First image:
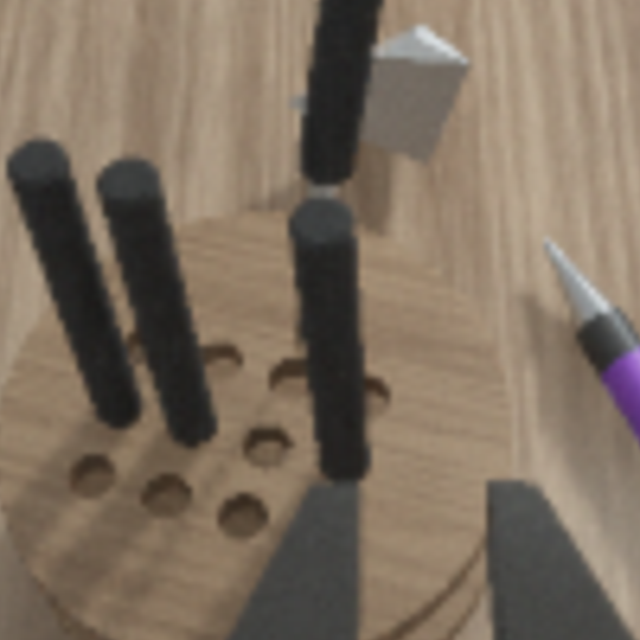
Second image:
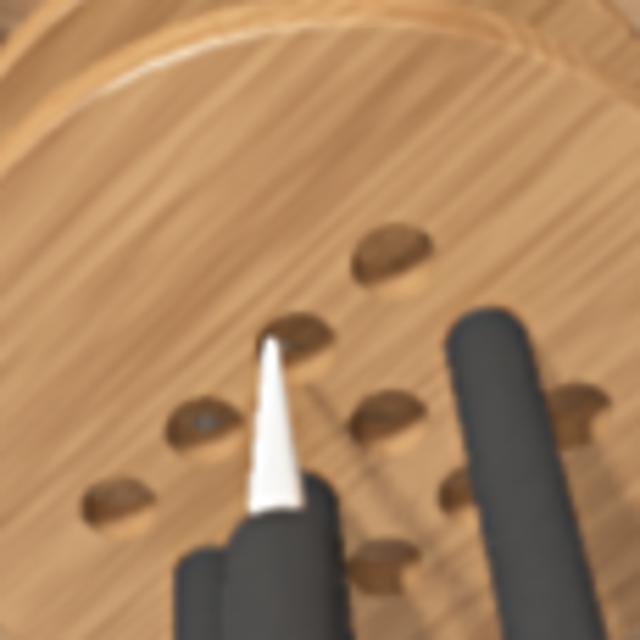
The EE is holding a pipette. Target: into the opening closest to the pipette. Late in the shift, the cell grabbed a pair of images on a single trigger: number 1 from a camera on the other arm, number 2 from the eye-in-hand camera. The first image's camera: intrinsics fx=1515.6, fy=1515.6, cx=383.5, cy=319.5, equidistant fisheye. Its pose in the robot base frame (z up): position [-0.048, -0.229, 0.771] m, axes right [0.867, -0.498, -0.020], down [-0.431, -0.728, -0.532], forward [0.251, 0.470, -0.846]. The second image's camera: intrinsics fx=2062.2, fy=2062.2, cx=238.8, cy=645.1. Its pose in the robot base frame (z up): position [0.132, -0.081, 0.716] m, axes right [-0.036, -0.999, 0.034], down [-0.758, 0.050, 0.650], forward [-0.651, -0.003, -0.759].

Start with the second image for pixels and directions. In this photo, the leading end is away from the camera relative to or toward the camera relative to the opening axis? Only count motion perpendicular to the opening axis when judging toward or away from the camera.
Toward
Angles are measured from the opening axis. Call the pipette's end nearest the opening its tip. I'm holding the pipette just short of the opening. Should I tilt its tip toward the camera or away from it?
Toward the camera.
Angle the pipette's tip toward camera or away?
toward
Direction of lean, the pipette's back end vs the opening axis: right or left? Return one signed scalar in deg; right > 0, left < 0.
-0.9
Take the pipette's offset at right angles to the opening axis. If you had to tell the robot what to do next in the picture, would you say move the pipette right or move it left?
I'd say move it right.
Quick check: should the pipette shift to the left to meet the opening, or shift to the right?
It should shift to the right.
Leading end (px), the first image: (296, 352)
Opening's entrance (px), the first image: (291, 379)
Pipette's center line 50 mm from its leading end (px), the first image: (324, 171)
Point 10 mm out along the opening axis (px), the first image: (288, 353)
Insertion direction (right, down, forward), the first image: [0.02, 0.53, 0.85]
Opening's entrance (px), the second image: (296, 348)
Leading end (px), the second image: (271, 345)
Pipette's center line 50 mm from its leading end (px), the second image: (279, 546)
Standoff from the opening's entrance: 4 mm
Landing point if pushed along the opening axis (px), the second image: (270, 327)
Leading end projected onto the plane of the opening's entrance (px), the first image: (297, 361)
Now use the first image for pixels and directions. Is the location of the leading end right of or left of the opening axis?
Right
